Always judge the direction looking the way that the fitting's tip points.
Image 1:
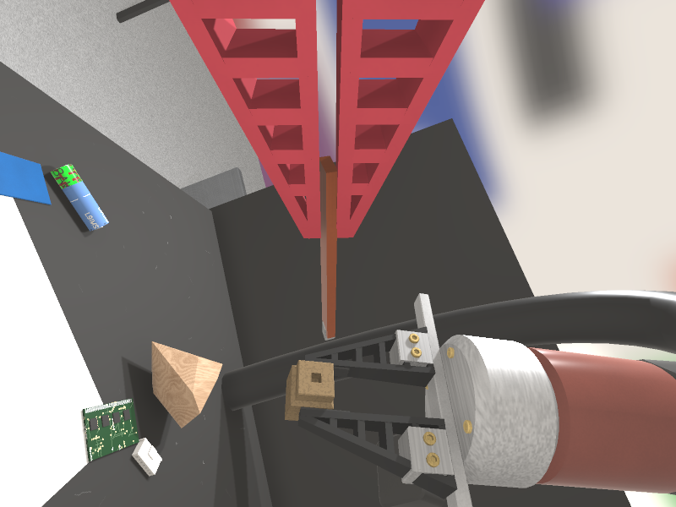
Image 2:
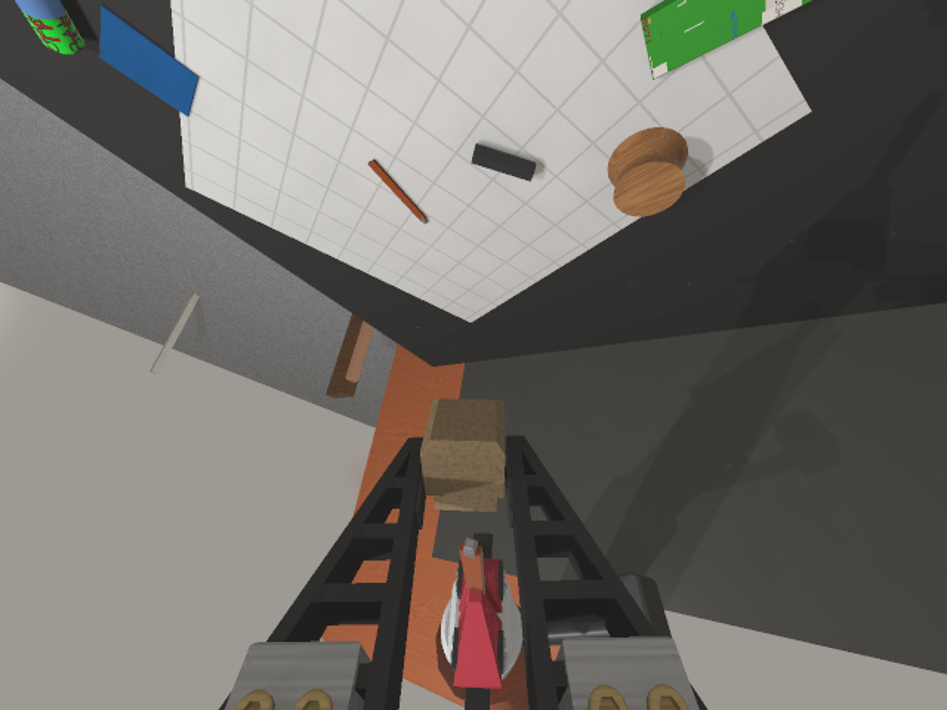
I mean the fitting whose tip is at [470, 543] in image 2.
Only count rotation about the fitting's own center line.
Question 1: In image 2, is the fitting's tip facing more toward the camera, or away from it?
toward
